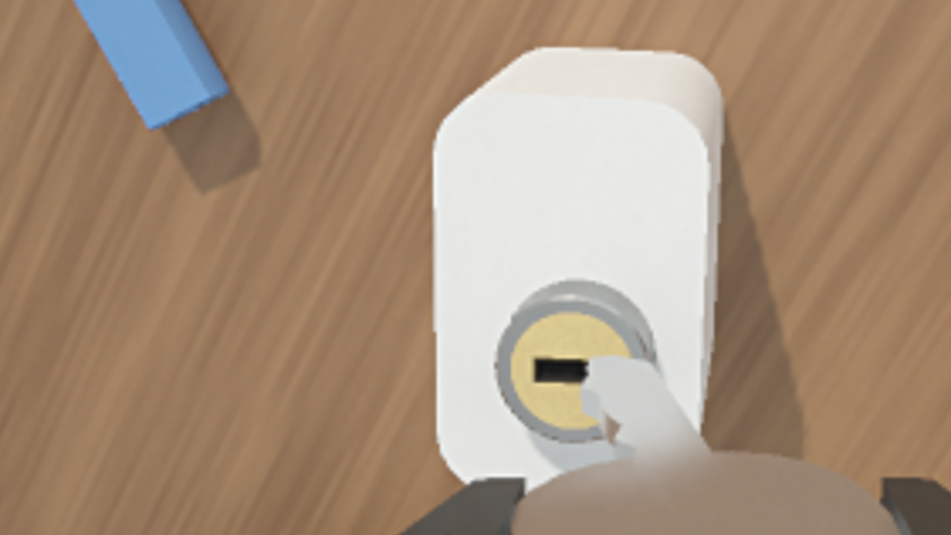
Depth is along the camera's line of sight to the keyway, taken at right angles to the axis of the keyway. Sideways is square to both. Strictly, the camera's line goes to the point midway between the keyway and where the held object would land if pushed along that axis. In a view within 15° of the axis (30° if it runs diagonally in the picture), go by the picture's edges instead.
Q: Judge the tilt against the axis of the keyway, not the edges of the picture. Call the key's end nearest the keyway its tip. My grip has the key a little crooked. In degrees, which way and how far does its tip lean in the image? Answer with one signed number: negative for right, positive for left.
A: 15°

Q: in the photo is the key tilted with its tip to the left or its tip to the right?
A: left

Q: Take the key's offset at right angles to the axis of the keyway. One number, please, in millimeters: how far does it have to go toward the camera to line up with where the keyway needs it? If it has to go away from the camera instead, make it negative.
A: -10.4 mm

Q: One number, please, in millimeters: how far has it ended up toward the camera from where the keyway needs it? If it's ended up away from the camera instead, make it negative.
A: +10.4 mm

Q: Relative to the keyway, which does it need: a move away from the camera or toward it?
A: away

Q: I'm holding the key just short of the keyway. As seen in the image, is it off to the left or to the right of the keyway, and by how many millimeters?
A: To the right, 3.0 mm

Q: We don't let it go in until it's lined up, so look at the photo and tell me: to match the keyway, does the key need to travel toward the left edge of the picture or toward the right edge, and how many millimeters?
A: Toward the left edge, 3.0 mm

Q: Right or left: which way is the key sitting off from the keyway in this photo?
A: right

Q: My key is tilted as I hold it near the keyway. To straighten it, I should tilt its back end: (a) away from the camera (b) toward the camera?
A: a

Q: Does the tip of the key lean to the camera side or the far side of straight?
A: It leans to the far side, by 8°.
